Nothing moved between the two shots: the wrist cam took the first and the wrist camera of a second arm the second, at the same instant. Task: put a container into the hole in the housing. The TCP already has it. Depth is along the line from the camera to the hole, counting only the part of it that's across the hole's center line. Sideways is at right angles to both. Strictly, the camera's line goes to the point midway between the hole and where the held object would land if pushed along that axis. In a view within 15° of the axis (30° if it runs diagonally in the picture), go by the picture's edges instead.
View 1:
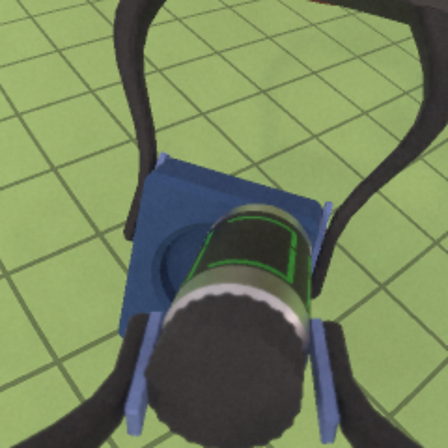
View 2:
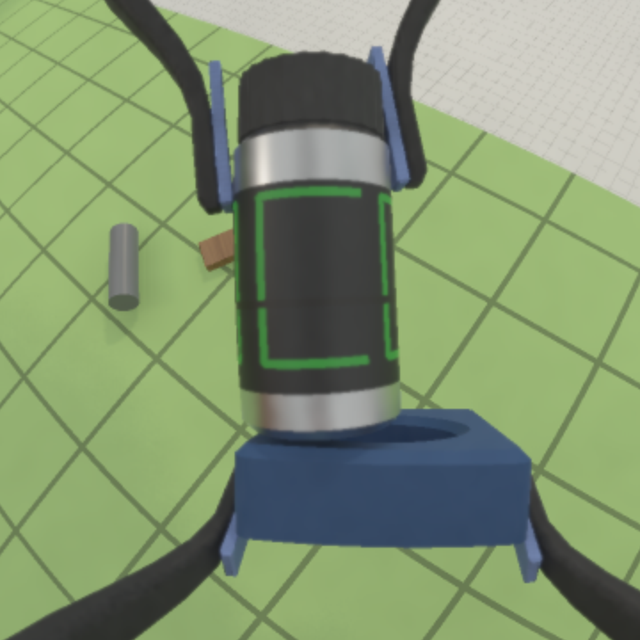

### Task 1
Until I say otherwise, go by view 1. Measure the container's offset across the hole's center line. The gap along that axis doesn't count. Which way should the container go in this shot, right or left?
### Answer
It should go left.

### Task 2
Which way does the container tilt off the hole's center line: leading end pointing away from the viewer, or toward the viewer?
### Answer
away

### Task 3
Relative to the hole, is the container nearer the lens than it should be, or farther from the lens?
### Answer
Nearer

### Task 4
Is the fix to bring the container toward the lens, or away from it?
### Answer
Away from the lens, 16.3 mm.

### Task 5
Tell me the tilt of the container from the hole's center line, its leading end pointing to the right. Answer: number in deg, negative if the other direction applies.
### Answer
-3

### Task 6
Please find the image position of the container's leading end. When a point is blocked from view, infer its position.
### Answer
(258, 252)

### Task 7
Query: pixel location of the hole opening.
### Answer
(213, 283)

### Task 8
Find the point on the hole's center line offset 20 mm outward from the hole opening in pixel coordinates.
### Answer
(193, 320)

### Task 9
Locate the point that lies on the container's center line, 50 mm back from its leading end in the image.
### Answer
(231, 356)

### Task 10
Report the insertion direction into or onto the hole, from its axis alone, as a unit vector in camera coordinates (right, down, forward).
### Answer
[0.21, -0.20, 0.96]

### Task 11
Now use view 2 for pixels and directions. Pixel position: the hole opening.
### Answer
(378, 426)

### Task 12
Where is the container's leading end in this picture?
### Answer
(322, 424)

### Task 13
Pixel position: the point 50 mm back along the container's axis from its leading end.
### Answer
(310, 142)

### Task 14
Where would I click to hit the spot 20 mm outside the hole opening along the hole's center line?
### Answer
(380, 327)

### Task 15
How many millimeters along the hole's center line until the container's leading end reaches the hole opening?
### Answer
2.4 mm

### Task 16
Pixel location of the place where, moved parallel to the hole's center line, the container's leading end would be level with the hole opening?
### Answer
(321, 437)

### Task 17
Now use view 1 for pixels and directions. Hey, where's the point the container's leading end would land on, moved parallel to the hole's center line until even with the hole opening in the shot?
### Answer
(260, 248)

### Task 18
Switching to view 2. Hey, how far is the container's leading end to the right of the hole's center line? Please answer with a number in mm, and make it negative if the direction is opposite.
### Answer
-10.6

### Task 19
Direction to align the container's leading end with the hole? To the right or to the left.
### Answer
right

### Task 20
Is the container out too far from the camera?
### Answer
No

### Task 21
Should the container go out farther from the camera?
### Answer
Yes
